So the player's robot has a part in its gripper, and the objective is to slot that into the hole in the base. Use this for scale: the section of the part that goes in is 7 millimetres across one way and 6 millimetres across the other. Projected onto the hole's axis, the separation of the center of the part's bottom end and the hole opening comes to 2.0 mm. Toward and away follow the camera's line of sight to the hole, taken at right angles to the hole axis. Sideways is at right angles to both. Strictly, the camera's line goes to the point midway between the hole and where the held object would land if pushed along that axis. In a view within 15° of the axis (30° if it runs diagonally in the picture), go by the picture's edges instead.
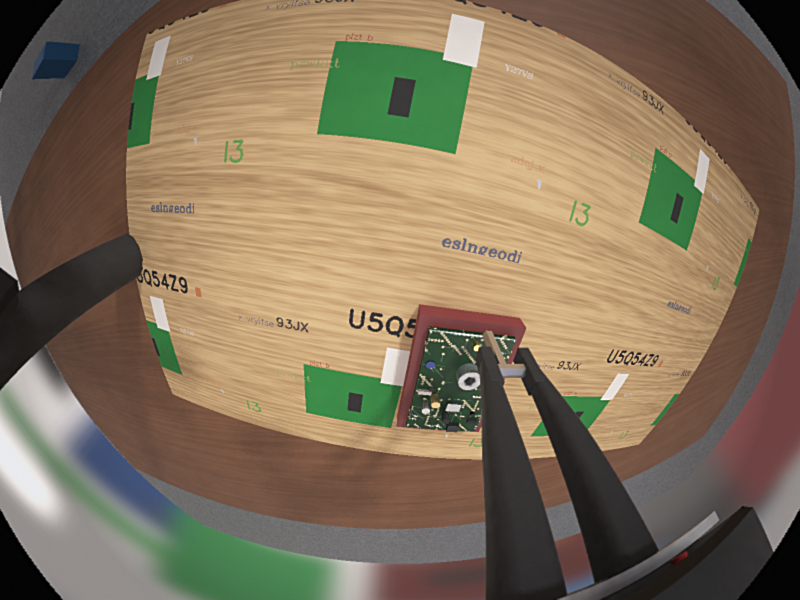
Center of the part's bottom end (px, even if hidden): (487, 334)
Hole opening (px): (470, 381)
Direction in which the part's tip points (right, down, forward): [0.03, -0.44, 0.90]
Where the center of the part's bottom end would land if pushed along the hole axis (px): (486, 333)
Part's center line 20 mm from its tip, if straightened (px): (496, 355)
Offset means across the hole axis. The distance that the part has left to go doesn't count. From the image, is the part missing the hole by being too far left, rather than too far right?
No
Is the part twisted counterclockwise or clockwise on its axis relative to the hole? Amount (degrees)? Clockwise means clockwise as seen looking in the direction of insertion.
Can't tell exactly from this view: somewhere between 17.0° clockwise and 14.0° counterclockwise. I'd look again from closer, or from another side.
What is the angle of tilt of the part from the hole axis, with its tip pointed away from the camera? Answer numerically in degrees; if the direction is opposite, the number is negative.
0.0
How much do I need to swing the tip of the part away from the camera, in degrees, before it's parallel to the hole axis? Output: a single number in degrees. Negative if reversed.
0.0
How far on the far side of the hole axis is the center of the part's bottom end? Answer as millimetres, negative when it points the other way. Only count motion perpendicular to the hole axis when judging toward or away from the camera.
-33.2
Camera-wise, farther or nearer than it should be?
Nearer
